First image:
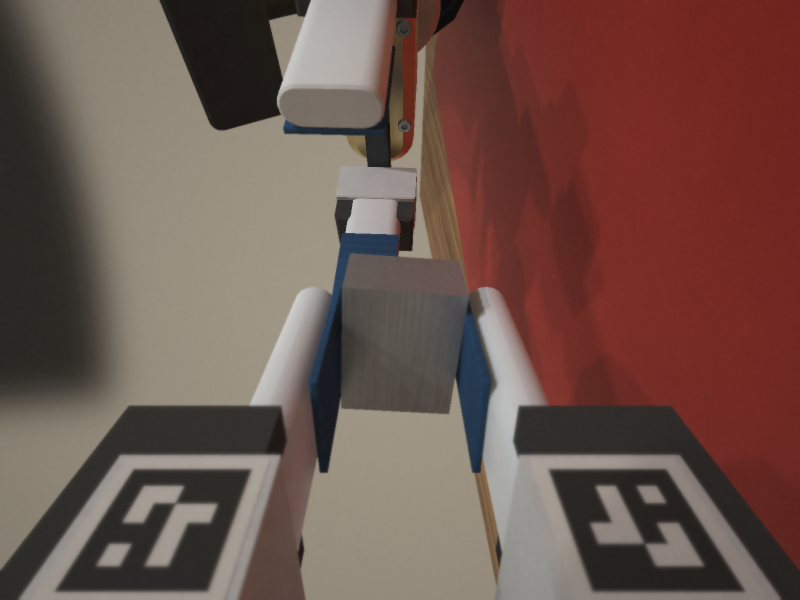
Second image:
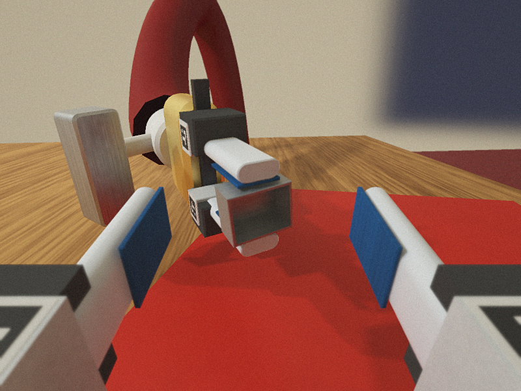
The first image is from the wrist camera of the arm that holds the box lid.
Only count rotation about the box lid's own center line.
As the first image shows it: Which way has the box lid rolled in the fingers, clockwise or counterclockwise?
Clockwise

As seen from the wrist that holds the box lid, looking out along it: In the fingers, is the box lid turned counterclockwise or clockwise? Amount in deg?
Clockwise, 4°

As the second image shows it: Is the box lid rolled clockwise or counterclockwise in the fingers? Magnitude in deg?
Counterclockwise, 4°
